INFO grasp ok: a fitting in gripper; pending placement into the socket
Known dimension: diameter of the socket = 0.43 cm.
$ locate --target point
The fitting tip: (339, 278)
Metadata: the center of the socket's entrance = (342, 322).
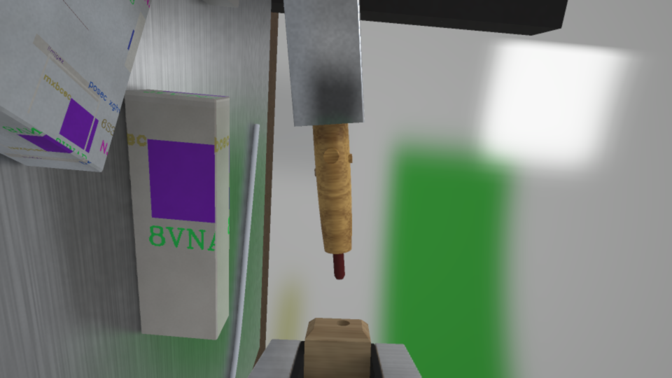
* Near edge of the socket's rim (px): (342, 325)
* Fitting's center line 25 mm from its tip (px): (335, 213)
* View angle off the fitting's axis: 67°
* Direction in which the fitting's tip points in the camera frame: [0.06, 0.98, 0.18]
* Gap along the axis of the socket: 6.3 mm
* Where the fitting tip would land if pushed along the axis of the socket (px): (339, 294)
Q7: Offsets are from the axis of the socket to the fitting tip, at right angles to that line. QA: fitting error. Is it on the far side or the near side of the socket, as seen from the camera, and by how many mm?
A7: Far side, 26.2 mm
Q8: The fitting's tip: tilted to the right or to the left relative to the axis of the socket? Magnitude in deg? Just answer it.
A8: 5° right
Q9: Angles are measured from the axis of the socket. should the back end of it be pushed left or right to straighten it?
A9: right
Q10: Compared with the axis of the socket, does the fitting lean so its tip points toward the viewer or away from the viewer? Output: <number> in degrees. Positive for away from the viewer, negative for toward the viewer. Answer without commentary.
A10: 8
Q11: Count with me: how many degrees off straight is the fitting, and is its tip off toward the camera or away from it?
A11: 8 degrees, away from the camera.
